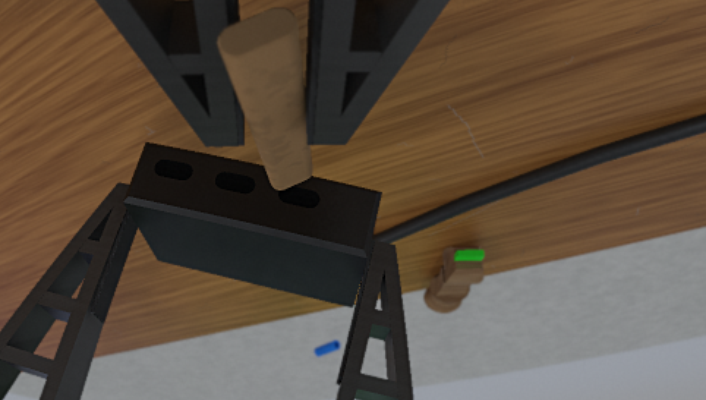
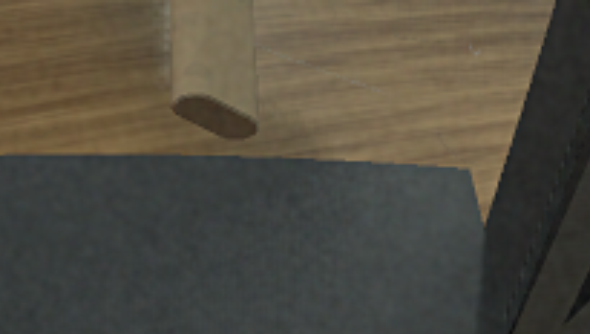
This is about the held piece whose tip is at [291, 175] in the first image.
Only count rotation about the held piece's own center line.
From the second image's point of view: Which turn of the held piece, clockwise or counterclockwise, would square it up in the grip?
counterclockwise

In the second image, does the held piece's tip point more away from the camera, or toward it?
toward

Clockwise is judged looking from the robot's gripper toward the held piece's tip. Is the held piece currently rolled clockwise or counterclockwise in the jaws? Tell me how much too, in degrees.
counterclockwise, 23°
